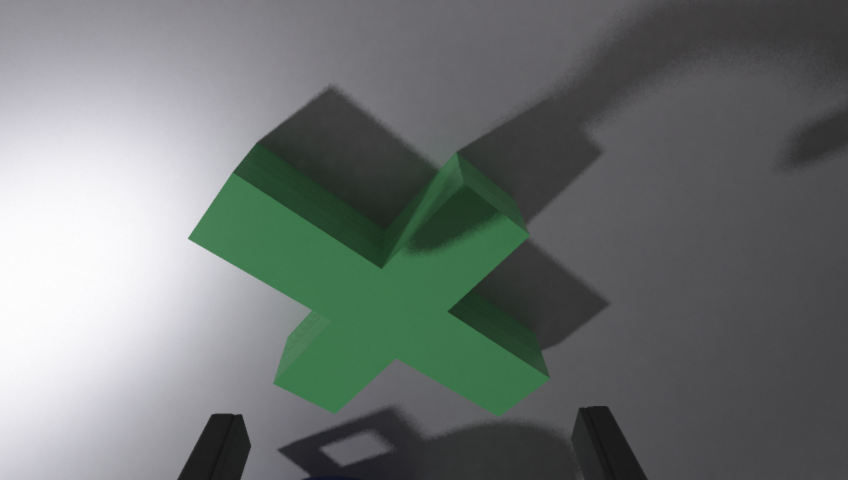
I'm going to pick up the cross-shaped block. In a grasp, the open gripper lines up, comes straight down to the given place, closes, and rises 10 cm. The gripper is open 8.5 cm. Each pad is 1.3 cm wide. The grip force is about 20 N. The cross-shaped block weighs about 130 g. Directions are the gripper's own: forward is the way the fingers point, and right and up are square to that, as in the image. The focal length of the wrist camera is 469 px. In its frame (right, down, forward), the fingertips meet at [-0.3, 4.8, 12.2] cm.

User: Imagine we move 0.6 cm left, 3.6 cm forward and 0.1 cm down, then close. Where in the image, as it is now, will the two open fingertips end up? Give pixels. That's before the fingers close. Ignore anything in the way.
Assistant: [262, 336] and [522, 332]

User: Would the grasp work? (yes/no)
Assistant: no
